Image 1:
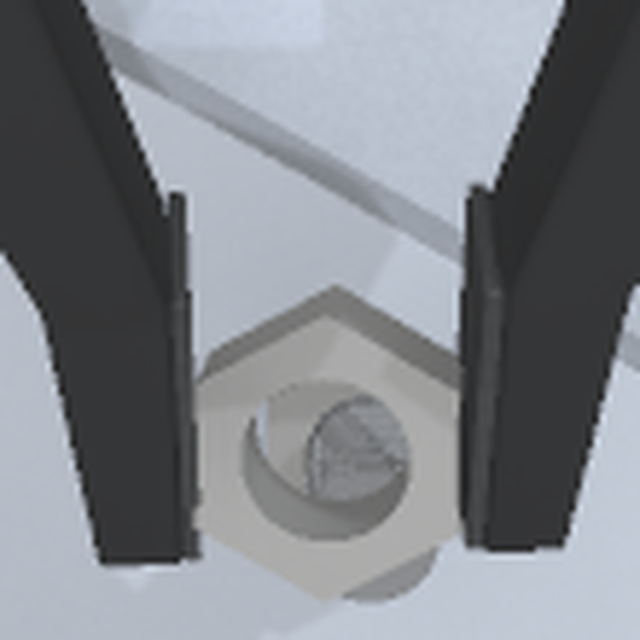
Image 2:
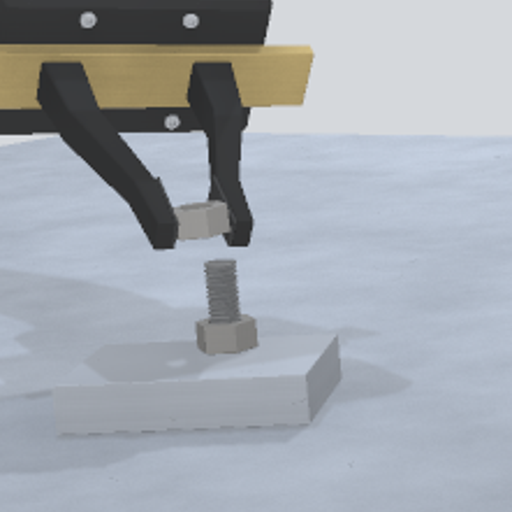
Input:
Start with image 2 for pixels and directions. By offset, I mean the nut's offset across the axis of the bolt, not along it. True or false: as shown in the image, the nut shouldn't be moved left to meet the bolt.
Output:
True
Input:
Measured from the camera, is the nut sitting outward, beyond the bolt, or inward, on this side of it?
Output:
Outward
